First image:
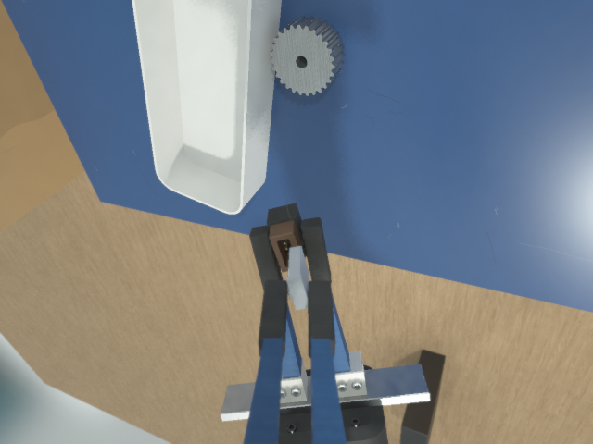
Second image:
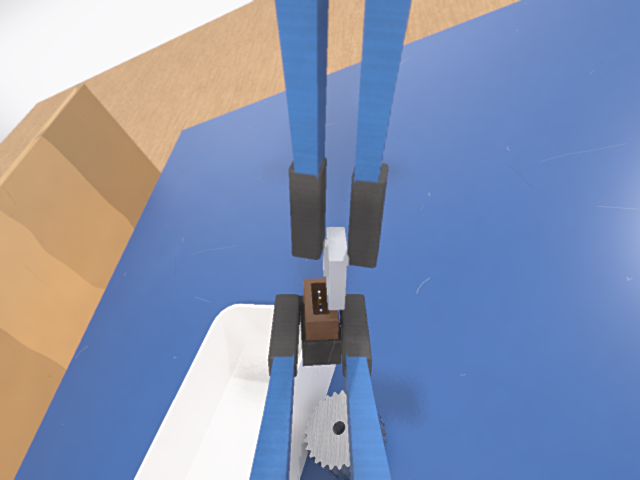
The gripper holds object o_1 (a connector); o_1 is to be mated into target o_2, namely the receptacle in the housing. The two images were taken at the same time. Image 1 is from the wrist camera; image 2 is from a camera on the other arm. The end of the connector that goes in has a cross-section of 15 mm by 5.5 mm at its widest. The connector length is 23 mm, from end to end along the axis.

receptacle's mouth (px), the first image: [287, 253]
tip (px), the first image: [299, 259]
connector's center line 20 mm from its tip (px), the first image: [298, 288]
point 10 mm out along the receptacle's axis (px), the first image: [286, 266]
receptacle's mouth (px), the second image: [320, 298]
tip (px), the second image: [335, 294]
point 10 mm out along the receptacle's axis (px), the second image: [320, 278]
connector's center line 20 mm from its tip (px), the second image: [336, 250]
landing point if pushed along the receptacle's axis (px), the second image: [334, 301]
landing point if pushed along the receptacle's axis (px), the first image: [299, 254]
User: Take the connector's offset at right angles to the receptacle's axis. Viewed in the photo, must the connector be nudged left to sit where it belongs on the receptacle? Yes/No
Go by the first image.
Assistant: Yes
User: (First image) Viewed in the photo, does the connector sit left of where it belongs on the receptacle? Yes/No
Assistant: No
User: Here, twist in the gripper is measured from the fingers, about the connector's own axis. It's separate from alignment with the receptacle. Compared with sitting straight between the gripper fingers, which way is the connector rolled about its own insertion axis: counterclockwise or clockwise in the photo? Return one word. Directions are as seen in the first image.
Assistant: counterclockwise
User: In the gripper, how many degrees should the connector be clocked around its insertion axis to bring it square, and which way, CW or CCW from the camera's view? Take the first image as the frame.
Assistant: 14° CW
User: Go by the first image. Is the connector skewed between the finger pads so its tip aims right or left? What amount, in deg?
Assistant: 0°
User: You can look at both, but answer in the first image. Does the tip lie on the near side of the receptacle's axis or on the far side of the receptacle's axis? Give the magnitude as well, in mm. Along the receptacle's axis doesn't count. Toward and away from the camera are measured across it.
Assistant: 0 mm
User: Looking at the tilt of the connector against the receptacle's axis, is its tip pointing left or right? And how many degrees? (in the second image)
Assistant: 0°
